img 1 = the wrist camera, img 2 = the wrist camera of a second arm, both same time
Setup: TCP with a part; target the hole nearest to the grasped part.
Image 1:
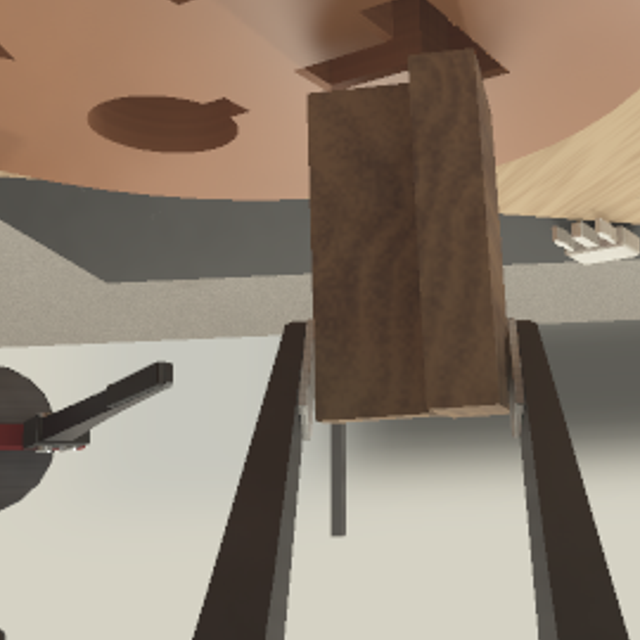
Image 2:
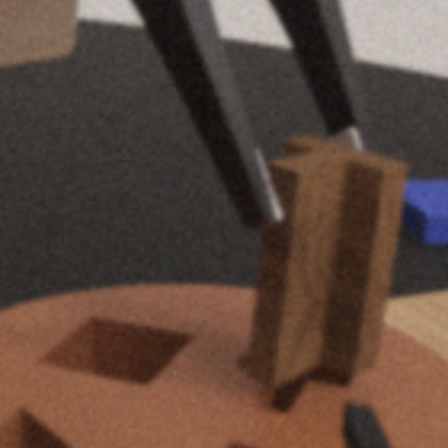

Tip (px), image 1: (397, 93)
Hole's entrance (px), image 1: (386, 60)
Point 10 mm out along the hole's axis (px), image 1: (387, 111)
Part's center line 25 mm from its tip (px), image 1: (404, 228)
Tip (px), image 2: (296, 363)
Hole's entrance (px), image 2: (286, 381)
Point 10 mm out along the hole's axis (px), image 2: (288, 348)
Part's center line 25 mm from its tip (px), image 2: (307, 277)
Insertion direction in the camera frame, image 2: [0.00, 0.91, 0.41]
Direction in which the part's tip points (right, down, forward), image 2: [-0.05, 0.90, 0.43]
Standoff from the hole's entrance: 5.8 mm
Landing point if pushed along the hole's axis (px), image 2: (295, 382)
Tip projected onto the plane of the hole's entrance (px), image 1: (397, 64)

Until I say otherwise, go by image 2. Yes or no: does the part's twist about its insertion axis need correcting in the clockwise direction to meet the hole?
No

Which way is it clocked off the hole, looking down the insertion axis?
Clockwise

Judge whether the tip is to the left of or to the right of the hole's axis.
Right

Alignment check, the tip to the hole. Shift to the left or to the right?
Left

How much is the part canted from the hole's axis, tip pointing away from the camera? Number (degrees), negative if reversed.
+1

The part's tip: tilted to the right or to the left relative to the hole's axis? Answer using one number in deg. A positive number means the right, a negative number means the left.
-3

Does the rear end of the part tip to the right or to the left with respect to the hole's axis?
Right

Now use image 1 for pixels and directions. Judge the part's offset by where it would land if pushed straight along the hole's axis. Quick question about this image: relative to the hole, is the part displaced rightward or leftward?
It's displaced rightward.

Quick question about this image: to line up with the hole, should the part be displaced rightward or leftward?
It should be displaced leftward.

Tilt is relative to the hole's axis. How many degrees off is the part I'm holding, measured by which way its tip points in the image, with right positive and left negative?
-2°
